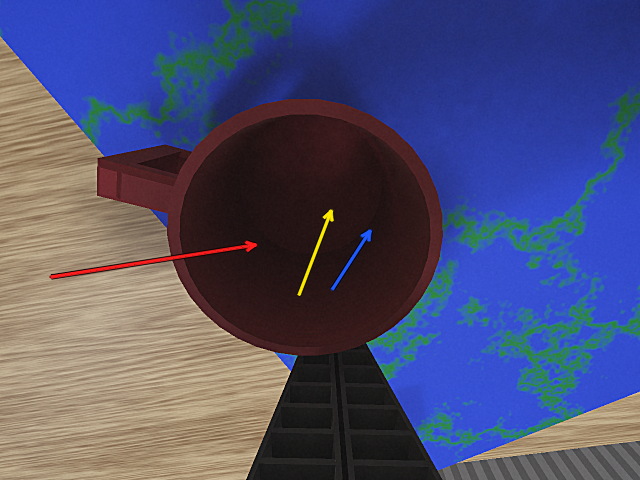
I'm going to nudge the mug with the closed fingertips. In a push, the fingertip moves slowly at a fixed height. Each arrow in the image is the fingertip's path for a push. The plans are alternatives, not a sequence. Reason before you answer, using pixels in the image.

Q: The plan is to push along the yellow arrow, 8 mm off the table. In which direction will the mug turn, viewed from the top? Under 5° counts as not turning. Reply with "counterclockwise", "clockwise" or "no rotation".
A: Center of mass: [296, 201]
Path: [299, 294] to [331, 211]
Looking along the push, its line passes 19 mm right of the center of mass.
Pushing on the right turns it counterclockwise.
Answer: counterclockwise

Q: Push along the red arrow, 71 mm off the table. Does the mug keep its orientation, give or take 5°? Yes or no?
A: Center of mass: [296, 201]
Path: [51, 276] to [254, 245]
Looking along the push, its line passes 2 mm right of the center of mass.
That leaves almost no lever to turn it.
Answer: Yes
